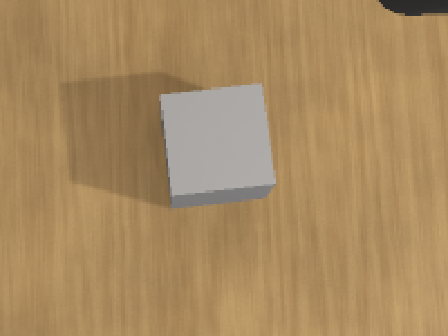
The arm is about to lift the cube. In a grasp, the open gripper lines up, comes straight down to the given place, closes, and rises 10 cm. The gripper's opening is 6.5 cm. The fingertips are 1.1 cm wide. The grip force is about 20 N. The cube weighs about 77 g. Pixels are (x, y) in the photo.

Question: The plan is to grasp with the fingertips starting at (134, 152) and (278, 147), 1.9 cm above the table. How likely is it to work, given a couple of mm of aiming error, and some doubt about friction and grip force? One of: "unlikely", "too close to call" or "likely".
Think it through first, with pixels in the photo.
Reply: Way in: clear.
The fingers overlap it by 2.6 cm from their tips.
Width at the pads: 4.3 cm
Once gripped, the pads press on it head-on.
Weight: about 77 g
Center of mass: (214, 148), 0.1 cm horizontally from the middle of where it's gripped
The pads can hold that.
Answer: likely
